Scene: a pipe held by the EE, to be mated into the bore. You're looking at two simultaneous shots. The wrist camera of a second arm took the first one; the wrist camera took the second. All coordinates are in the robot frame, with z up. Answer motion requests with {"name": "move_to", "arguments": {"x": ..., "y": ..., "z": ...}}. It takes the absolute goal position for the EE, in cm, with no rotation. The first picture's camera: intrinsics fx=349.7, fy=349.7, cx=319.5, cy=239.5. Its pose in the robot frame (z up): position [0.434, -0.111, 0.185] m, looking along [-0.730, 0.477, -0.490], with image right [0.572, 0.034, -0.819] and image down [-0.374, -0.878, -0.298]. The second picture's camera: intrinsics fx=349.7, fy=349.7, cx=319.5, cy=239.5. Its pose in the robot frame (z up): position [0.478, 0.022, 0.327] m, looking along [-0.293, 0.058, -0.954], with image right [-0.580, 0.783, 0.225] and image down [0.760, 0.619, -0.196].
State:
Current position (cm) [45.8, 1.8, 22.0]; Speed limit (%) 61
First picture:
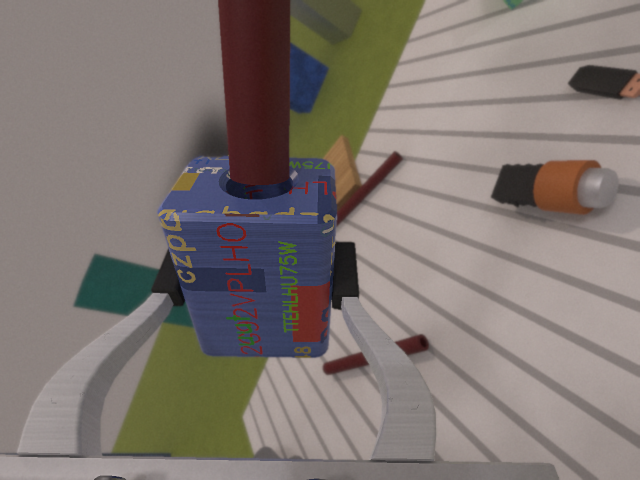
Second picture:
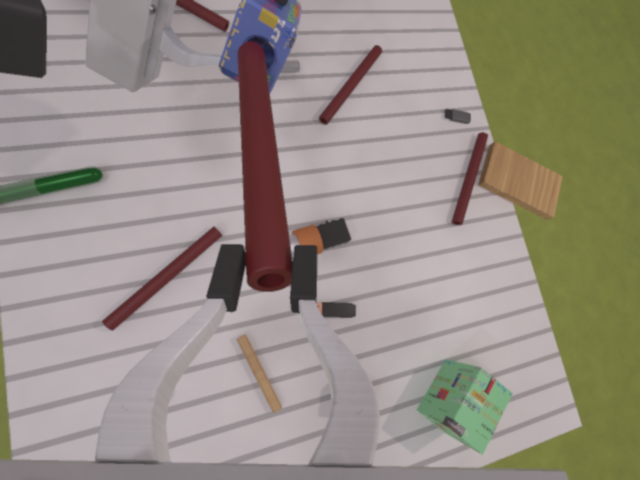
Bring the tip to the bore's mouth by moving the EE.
{"name": "move_to", "arguments": {"x": 45.4, "y": 2.0, "z": 21.9}}
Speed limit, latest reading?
61%
